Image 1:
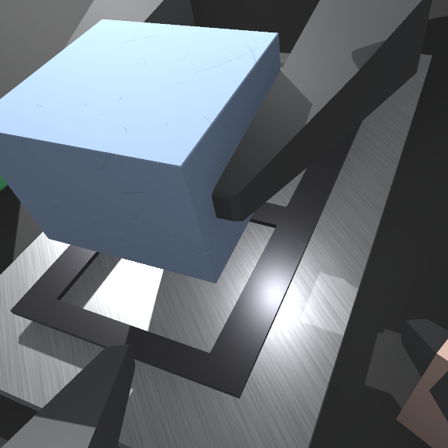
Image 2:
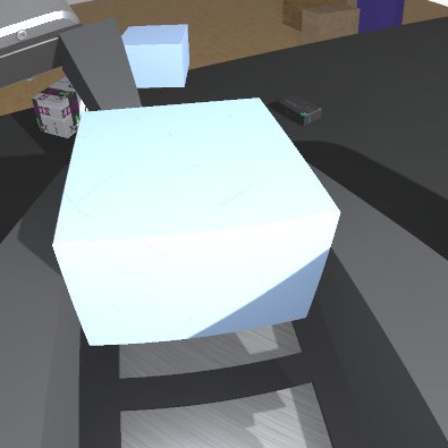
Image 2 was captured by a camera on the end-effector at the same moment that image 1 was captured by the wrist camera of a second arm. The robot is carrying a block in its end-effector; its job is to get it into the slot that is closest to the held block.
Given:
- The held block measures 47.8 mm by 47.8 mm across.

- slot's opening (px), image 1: [173, 259]
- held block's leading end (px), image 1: [173, 194]
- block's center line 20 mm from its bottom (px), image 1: [151, 130]
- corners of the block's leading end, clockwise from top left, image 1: [142, 131], [284, 154], [216, 284], [48, 239]
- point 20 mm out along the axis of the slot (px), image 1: [158, 212]
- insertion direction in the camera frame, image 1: [0.04, 0.62, 0.79]
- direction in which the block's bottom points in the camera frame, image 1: [0.09, 0.59, 0.80]
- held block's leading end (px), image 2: [186, 259]
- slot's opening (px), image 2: [200, 296]
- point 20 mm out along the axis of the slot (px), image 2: [199, 257]
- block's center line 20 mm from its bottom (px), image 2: [185, 200]
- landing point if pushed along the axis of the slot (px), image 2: [189, 307]
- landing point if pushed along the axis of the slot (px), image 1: [189, 254]
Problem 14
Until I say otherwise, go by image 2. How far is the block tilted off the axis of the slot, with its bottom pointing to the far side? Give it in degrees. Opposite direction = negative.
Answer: -3
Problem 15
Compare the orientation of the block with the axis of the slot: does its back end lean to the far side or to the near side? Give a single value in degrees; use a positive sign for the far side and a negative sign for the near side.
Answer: 3
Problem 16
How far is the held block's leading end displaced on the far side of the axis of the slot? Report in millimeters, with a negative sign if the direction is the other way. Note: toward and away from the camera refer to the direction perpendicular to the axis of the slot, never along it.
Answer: -4
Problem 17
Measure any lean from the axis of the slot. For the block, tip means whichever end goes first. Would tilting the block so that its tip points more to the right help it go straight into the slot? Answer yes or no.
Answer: yes
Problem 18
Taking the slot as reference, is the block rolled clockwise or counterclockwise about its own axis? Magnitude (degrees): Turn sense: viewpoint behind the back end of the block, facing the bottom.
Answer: 1 degree counterclockwise
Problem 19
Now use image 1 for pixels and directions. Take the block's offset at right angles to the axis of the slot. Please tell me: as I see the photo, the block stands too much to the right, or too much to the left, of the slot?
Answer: Too much to the right
